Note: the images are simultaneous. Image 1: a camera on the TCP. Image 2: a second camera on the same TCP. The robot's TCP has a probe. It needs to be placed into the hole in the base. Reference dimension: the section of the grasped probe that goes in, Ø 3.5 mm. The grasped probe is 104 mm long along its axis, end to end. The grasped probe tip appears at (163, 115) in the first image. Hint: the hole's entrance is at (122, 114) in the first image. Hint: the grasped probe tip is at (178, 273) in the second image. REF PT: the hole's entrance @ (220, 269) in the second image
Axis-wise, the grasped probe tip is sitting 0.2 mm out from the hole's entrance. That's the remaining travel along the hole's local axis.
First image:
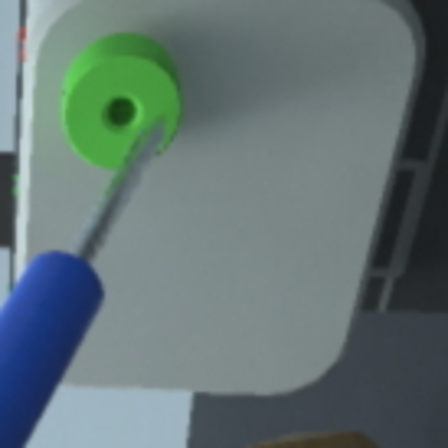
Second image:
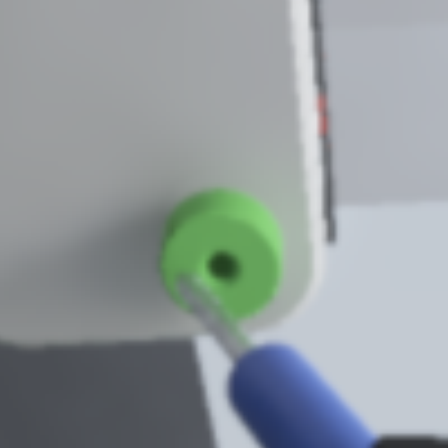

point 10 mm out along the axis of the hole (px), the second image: (217, 304)
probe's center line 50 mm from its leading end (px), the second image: (293, 414)
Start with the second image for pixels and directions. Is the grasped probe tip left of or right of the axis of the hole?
left
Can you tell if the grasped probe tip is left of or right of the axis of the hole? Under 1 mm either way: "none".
left
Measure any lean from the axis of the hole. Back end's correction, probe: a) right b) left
b
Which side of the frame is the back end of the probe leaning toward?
Right
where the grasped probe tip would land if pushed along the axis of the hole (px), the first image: (163, 114)
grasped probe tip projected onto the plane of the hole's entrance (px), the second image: (178, 272)
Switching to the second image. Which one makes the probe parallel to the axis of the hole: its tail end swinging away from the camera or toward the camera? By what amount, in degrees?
away, 11.2°
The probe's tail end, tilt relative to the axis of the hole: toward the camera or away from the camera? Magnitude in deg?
toward, 11.2°
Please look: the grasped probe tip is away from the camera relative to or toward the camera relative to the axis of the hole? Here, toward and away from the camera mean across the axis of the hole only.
away
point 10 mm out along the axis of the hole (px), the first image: (124, 145)
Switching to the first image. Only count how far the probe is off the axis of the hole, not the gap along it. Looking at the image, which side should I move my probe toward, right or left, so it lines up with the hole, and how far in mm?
Left, 5.6 mm
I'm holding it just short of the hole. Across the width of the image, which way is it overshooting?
To the right.
